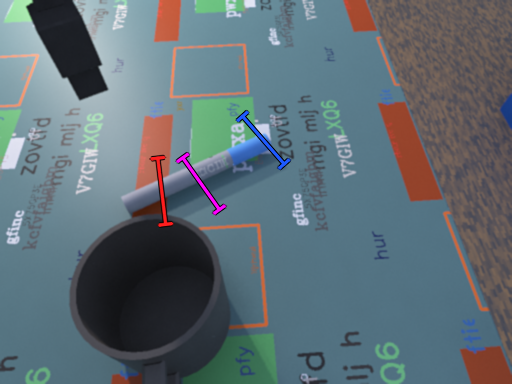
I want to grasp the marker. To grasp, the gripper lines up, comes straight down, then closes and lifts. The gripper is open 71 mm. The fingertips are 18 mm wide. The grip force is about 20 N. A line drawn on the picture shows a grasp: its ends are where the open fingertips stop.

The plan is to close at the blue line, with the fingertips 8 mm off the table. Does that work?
Yes
